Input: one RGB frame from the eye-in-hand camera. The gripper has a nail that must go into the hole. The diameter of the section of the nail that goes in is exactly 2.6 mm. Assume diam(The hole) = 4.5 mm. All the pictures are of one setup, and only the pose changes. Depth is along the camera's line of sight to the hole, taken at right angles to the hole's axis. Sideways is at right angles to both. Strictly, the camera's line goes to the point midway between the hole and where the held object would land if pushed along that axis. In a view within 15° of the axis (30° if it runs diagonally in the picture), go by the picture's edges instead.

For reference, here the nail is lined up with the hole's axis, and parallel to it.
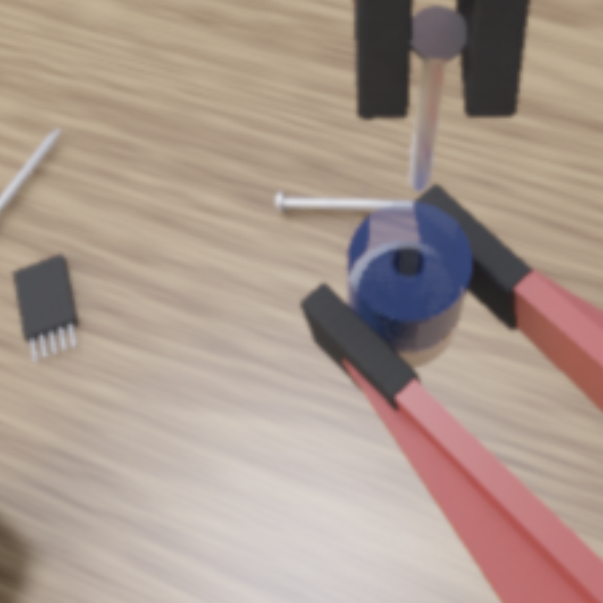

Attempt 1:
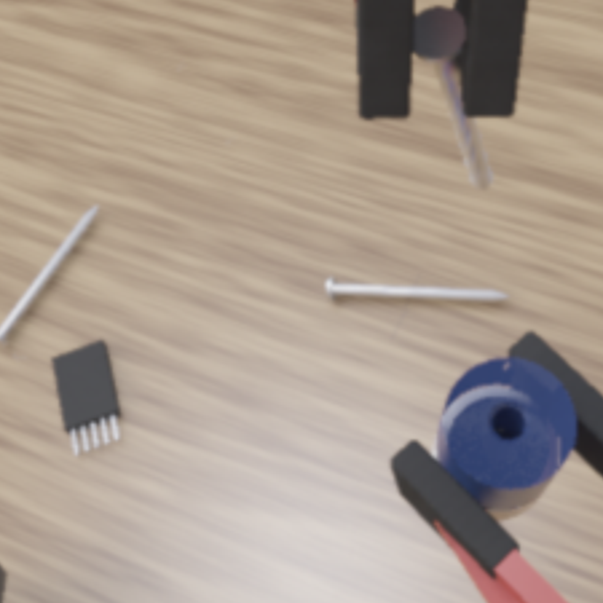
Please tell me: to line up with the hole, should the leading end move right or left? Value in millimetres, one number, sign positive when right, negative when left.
12.0
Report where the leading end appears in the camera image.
x=485, y=190

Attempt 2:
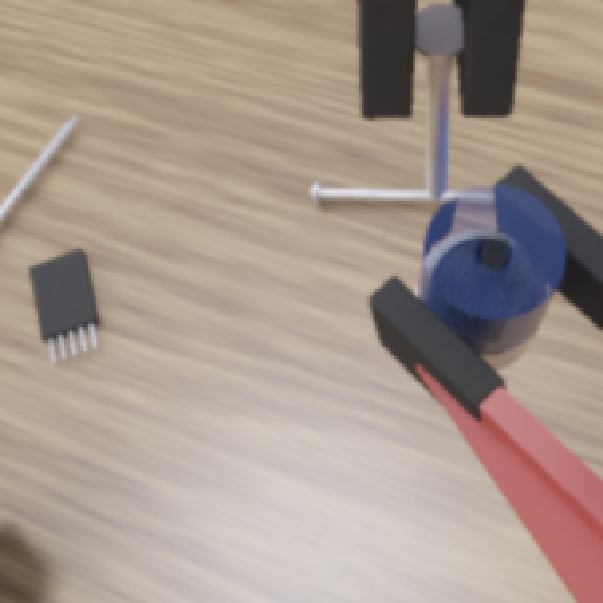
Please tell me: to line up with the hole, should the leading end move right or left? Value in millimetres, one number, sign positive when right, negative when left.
8.3
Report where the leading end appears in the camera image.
x=436, y=199

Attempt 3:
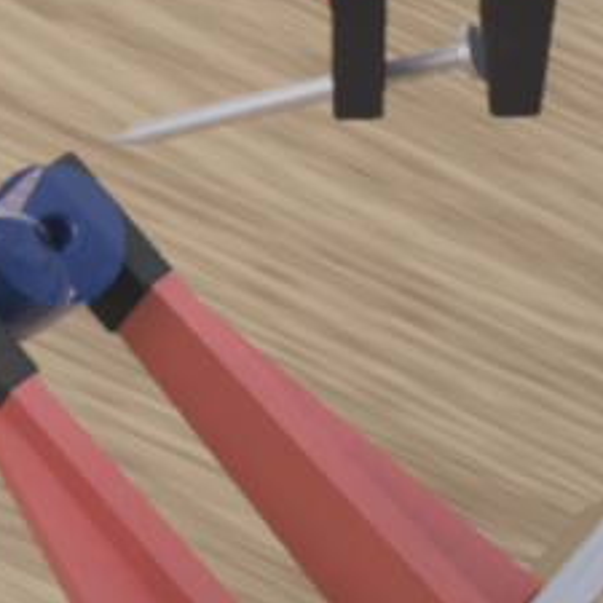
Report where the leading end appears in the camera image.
x=111, y=141

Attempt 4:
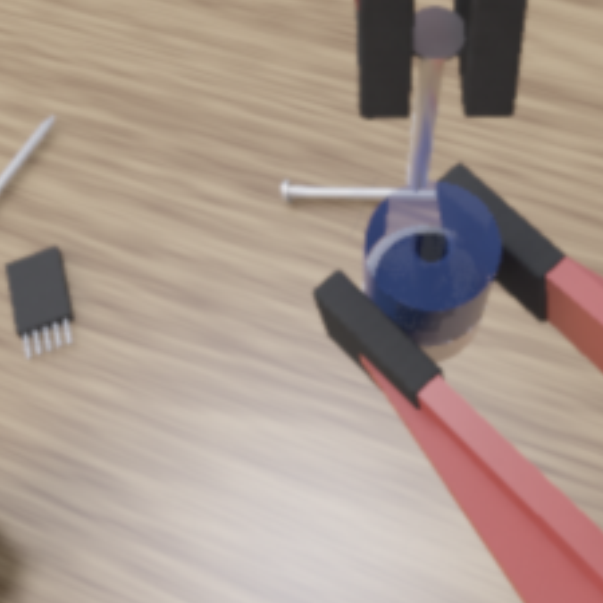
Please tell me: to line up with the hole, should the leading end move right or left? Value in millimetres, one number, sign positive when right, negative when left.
3.0
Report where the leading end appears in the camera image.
x=415, y=191

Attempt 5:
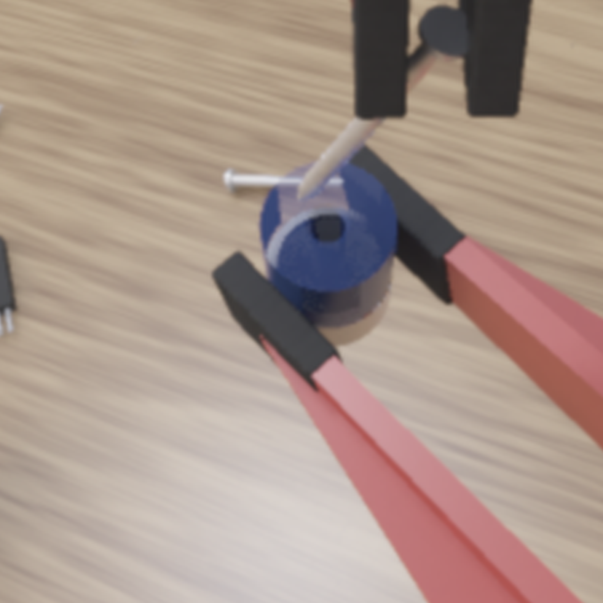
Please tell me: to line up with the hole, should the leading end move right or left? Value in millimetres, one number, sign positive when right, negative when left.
3.4
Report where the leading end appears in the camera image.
x=298, y=199

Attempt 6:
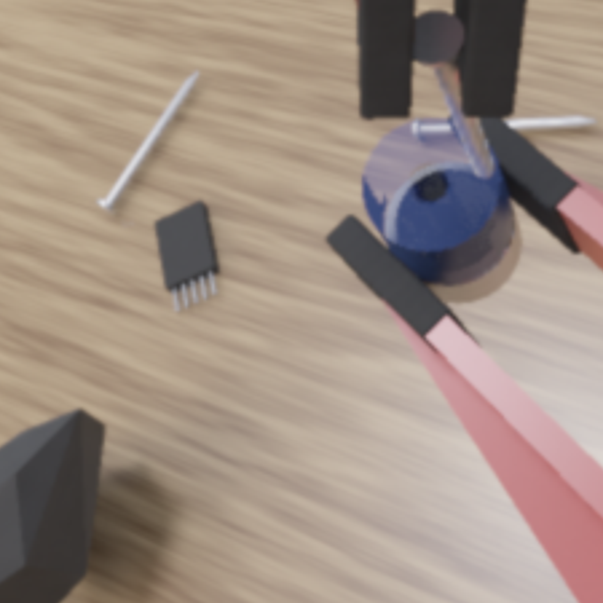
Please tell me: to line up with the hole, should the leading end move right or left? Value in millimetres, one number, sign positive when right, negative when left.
-6.8
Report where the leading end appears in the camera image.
x=487, y=177

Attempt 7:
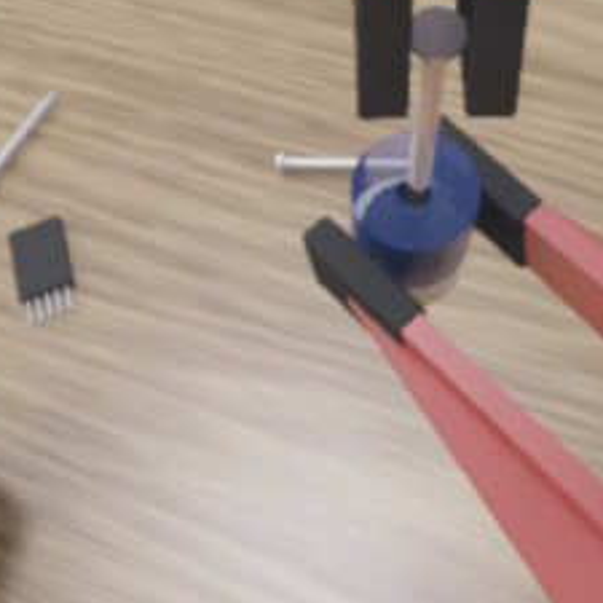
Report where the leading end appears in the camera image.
x=417, y=190
